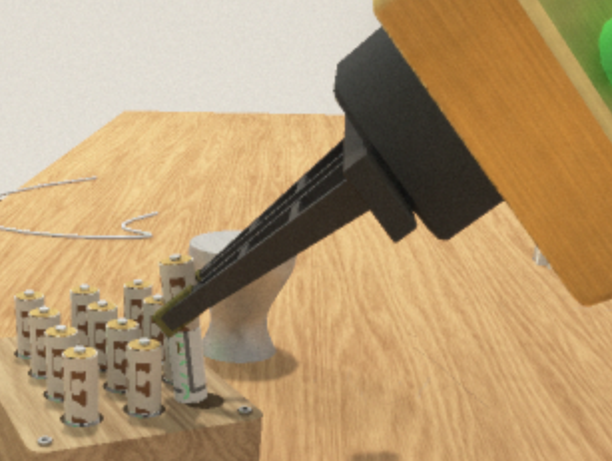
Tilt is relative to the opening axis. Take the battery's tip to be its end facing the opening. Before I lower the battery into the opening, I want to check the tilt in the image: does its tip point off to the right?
Yes

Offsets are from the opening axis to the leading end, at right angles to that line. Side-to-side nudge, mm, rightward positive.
3.9 mm

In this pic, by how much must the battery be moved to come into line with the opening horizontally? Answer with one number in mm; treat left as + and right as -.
-3.9 mm

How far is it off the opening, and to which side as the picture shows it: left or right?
3.9 mm to the left
